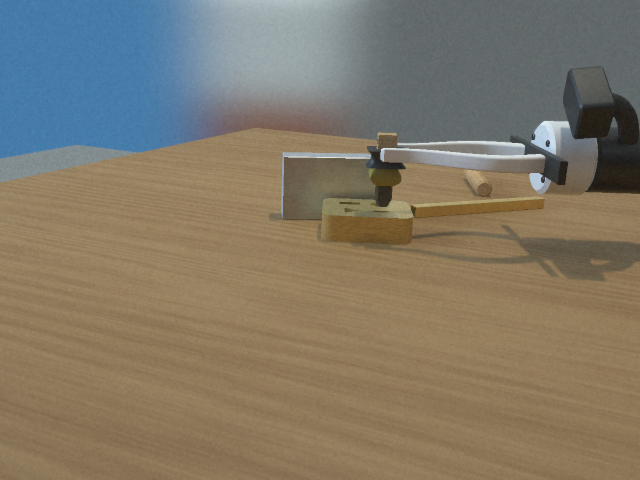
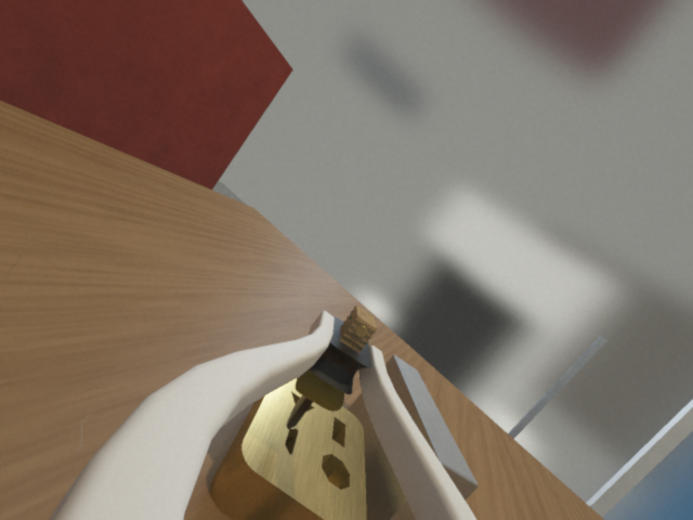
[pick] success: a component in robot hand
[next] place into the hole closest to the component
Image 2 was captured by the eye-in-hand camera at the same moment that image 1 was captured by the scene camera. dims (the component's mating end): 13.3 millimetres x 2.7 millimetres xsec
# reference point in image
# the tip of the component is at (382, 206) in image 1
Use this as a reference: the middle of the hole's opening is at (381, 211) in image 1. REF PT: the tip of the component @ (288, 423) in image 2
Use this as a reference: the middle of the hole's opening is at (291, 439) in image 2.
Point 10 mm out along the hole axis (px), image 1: (382, 199)
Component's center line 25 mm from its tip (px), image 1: (384, 175)
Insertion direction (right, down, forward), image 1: [-0.04, 0.96, 0.29]
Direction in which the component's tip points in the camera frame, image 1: [-0.03, 0.94, 0.33]
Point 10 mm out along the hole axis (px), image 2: (305, 422)
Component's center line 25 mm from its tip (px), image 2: (321, 377)
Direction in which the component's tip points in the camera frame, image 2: [-0.57, 0.81, 0.13]
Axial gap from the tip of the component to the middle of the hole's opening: 5.3 mm
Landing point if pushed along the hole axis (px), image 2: (281, 432)
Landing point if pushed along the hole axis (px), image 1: (382, 213)

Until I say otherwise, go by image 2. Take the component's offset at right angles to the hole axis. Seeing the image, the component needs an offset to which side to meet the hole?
The right

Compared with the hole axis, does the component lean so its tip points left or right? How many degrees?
3 deg right

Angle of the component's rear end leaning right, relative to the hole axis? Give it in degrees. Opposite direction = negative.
-3
